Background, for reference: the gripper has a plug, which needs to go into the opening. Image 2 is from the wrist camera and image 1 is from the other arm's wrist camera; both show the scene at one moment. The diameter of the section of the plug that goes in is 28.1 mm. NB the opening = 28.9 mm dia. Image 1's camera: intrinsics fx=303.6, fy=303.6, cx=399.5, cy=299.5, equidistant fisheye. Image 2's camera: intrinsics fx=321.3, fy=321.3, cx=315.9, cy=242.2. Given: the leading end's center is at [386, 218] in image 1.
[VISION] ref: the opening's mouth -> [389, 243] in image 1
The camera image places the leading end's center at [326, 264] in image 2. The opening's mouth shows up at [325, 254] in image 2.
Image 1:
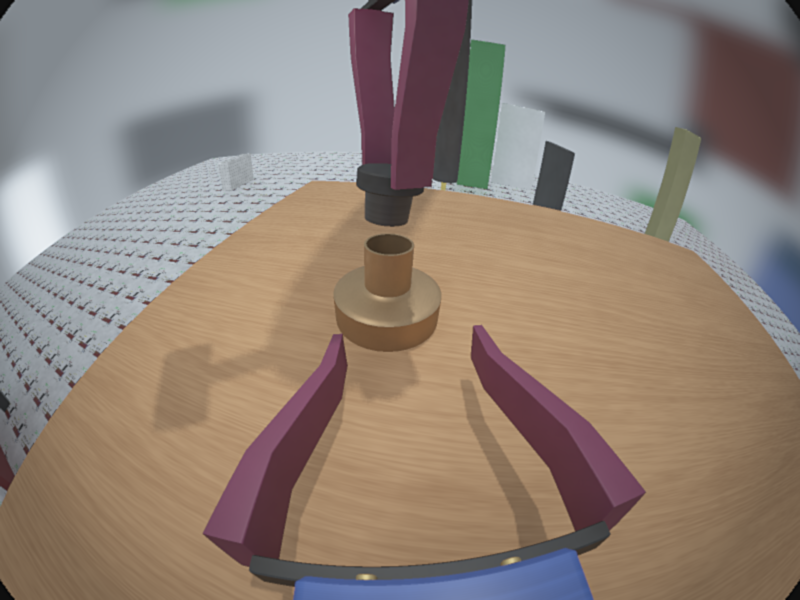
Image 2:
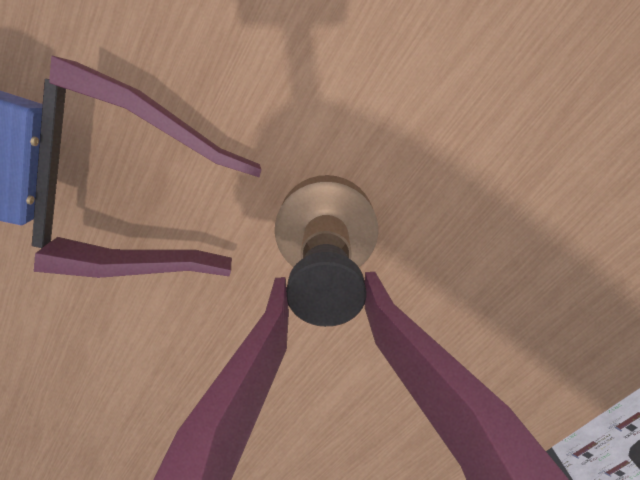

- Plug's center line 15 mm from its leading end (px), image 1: [389, 194]
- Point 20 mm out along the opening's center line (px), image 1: [390, 214]
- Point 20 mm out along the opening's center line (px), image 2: [325, 270]
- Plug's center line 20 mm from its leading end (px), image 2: [326, 285]
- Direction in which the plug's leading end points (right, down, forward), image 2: [0.03, -0.47, 0.88]
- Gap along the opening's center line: 17.3 mm
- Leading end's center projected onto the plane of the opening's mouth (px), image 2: [326, 251]
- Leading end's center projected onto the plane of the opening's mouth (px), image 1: [385, 244]

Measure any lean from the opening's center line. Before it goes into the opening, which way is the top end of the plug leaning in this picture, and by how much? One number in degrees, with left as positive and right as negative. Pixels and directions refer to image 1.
-4.1°
